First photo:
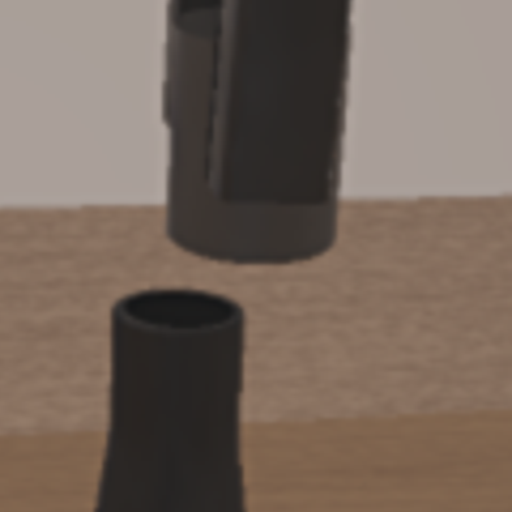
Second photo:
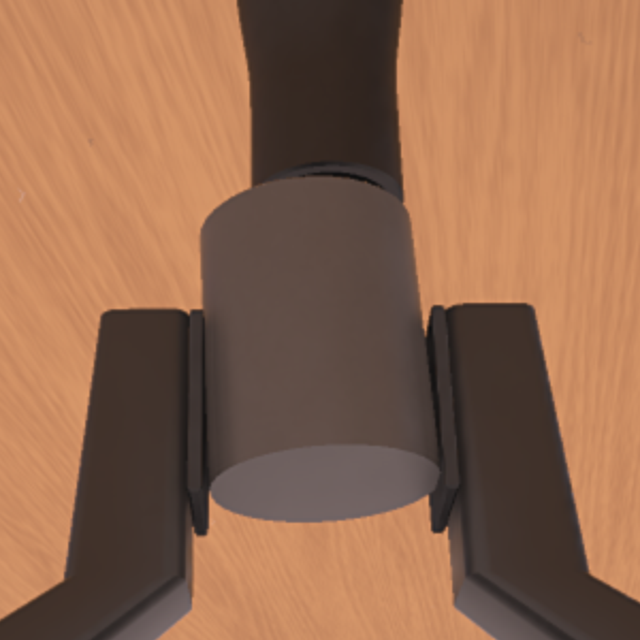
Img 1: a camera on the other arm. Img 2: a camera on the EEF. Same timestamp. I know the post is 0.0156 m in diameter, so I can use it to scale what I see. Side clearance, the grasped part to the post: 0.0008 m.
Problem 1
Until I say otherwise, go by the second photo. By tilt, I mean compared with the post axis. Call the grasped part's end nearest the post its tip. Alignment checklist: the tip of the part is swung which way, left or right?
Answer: left

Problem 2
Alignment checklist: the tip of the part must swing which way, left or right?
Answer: right

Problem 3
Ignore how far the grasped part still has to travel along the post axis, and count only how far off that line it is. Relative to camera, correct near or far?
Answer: Far
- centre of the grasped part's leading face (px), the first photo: [249, 235]
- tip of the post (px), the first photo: [178, 308]
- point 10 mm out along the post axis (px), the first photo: [182, 227]
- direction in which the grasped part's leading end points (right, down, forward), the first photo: [0.01, 0.94, 0.35]
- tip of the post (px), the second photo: [327, 206]
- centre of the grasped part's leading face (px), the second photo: [304, 231]
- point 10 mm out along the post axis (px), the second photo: [330, 292]
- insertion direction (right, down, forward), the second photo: [0.00, -0.90, 0.43]
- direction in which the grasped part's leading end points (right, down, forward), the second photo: [-0.05, -0.90, 0.43]
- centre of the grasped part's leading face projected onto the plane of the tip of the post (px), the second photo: [302, 160]
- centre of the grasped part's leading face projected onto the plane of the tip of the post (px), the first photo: [246, 299]

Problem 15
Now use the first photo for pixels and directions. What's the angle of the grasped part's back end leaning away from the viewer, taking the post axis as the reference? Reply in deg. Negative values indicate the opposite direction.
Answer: -2

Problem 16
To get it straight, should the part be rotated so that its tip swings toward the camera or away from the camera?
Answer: Toward the camera
